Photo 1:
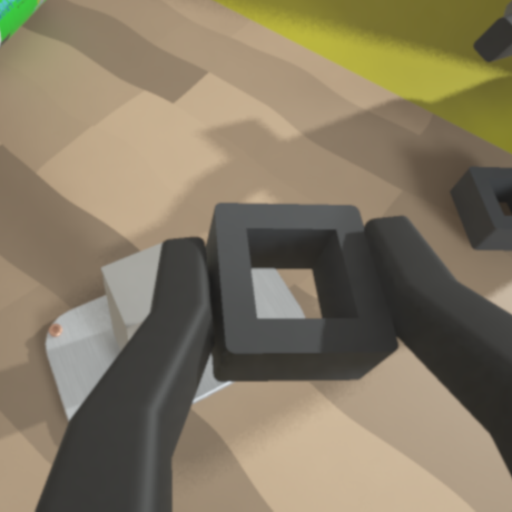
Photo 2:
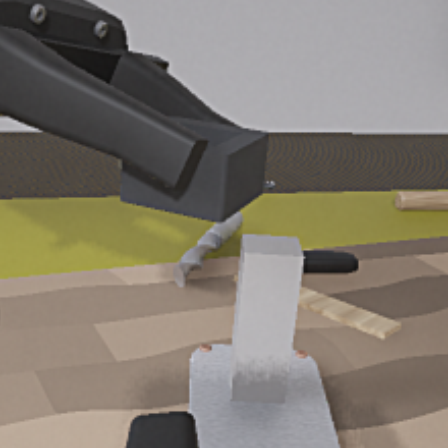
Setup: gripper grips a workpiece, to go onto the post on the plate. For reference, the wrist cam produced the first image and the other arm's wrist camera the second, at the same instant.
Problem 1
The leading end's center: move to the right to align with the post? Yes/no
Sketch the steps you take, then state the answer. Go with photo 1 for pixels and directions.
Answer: Leading end at (278, 307), post at (145, 282)
Gap along the axis ≈ 20.3 mm
Pushed straight on, it lands at (262, 337)
Its miss has a component of 125.4 px to the right
Scale that way ≈ 3.77 px/mm
Offset = 125.4 / 3.77 = 33.3 mm
Final answer: no
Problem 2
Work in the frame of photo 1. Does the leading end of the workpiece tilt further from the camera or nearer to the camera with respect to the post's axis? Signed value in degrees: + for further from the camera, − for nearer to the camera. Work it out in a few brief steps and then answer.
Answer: If it were straight, the workpiece would be seen about 25° from end-on
It's seen about 27° from end-on
Its top leans 27 - 25 = 2° further from the camera, so its leading end points nearer to the camera
Final answer: -2
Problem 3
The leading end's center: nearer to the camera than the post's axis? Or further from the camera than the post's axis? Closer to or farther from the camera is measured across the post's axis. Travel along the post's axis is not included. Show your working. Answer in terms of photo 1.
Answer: Photo 1: leading end at (278, 307), post at (145, 282)
Photo 2: leading end at (193, 197), post at (272, 244)
Let g be the gap along the axis, d the offset away from photo 1's camera, and s the offset to the right in photo 1
s ≈ 33.3 mm
In photo 1 it looks -7.1 mm out along the axis: 0.41 g + 0.87 d - 0.26 s = -7.1
In photo 2 it looks 11.3 mm out along the axis: 0.95 g - 0.17 d - 0.28 s = 11.3
Solving: g = 20.3 mm, d = -7.8 mm
Final answer: nearer
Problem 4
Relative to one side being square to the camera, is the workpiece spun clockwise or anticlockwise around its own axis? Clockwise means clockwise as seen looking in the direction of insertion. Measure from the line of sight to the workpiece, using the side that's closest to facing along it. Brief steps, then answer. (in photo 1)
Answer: Across its leading end, its midline runs from (208, 307) to (346, 307)
Square to the camera, that would run from (218, 270) to (342, 348)
So it's rolled about 36° anticlockwise
Final answer: anticlockwise
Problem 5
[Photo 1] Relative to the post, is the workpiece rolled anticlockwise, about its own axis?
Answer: no
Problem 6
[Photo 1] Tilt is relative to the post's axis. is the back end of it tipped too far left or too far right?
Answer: right
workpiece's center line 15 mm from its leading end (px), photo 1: (295, 278)
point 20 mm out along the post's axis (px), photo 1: (144, 248)
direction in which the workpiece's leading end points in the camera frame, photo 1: [-0.08, 0.61, 0.79]
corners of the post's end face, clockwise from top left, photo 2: (242, 233), (297, 237), (304, 256), (244, 252)
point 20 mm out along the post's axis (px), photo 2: (278, 185)
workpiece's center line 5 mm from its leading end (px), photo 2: (194, 180)
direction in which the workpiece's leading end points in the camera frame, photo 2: [-0.06, 0.89, 0.45]
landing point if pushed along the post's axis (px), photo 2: (189, 262)
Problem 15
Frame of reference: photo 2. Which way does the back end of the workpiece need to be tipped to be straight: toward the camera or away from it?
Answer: The back end needs to be tipped away from the camera.
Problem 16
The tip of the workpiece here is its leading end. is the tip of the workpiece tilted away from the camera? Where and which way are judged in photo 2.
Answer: yes
